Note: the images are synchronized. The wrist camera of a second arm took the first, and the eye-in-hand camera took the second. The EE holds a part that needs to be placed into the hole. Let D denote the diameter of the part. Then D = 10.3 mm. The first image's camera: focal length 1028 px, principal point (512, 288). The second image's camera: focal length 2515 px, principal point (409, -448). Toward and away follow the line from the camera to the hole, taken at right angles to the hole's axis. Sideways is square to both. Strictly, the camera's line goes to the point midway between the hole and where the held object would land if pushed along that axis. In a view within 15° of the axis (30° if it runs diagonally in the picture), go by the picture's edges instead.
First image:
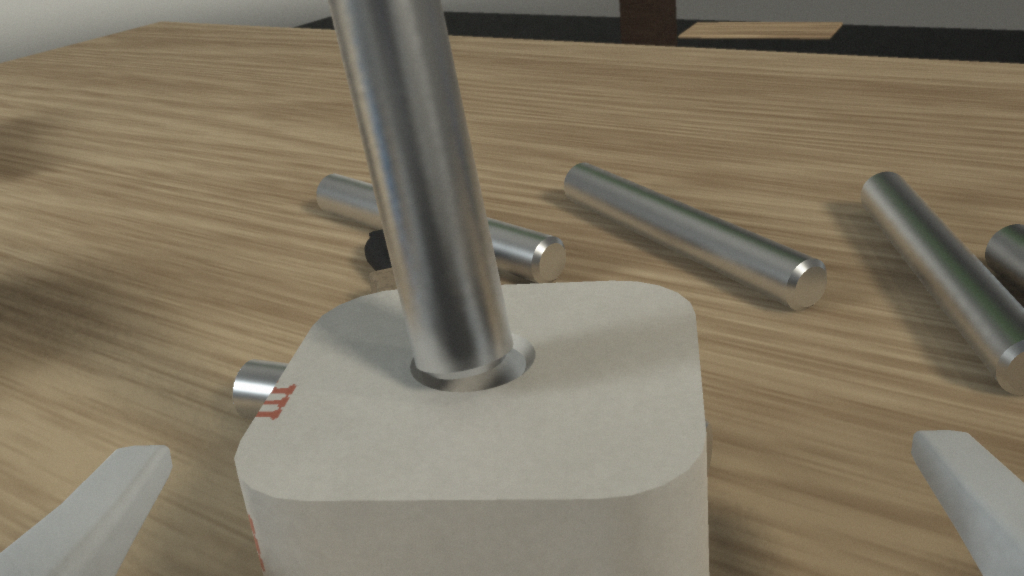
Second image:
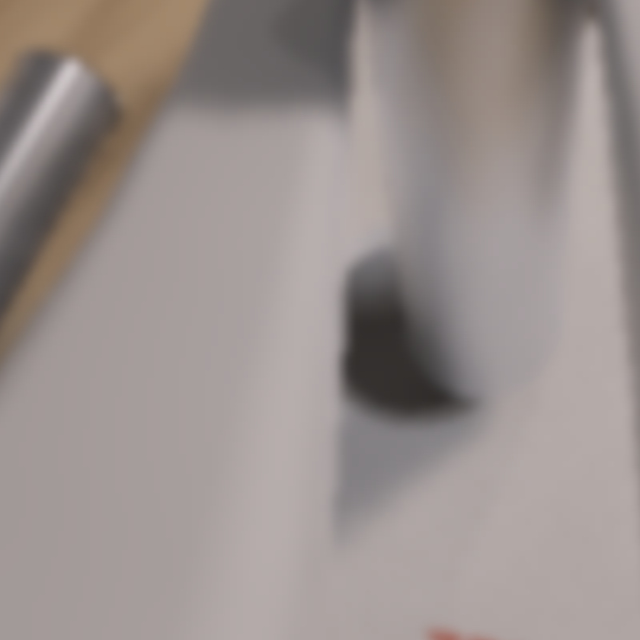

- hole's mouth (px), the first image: (472, 359)
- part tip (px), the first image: (466, 363)
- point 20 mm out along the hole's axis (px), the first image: (449, 183)
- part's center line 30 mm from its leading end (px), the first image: (400, 72)
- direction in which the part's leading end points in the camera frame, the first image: [0.20, 0.94, 0.27]
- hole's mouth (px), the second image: (411, 321)
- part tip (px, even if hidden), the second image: (483, 321)
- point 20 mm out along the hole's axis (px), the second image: (455, 205)
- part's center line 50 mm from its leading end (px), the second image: (477, 57)
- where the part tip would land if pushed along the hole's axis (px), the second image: (478, 332)
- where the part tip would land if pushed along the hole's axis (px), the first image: (469, 380)
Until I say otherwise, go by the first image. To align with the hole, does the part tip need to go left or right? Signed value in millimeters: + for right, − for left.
1
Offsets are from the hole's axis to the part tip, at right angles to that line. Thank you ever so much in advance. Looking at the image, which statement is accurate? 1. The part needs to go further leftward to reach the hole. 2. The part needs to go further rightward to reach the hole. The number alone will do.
2
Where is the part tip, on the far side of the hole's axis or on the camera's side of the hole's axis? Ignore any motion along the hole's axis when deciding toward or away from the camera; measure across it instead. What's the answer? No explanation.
camera's side
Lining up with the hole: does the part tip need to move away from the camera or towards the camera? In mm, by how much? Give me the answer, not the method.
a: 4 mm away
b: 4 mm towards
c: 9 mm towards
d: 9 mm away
a
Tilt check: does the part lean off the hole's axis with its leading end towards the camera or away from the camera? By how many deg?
towards, 9°
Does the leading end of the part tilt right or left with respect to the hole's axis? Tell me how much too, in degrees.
right, 5°
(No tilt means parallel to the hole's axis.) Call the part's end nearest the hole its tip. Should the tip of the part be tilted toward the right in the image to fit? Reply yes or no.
no
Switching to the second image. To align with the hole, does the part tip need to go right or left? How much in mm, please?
left, 4 mm
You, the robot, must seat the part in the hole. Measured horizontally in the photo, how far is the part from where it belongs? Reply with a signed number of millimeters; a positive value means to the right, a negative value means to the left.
+4 mm
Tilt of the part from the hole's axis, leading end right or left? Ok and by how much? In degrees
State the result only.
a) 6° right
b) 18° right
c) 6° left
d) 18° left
a
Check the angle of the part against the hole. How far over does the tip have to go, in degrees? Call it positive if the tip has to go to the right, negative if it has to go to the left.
-6°
